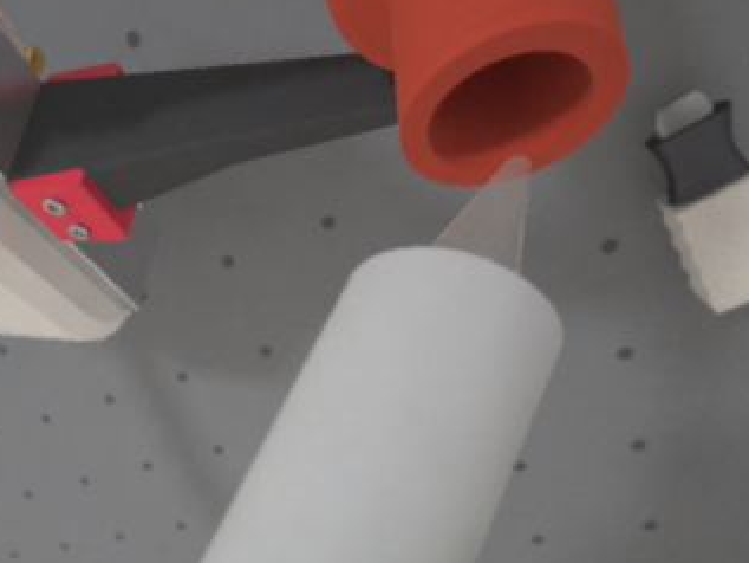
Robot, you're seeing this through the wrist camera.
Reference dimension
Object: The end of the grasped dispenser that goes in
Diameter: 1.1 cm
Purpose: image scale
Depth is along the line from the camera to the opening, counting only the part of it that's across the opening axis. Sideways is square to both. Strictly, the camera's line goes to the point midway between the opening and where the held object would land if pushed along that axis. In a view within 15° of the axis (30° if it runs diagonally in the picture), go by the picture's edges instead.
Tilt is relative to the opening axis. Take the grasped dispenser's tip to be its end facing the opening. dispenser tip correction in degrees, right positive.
-22
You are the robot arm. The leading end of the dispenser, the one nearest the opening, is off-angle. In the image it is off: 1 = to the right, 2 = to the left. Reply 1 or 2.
1
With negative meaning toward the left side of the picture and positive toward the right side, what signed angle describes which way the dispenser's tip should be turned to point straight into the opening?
-22°
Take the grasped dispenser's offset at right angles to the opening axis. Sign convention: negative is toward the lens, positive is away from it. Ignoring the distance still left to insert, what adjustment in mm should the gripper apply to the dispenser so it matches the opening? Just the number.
-6.4
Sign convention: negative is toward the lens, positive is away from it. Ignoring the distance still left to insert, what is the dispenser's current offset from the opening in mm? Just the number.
6.4
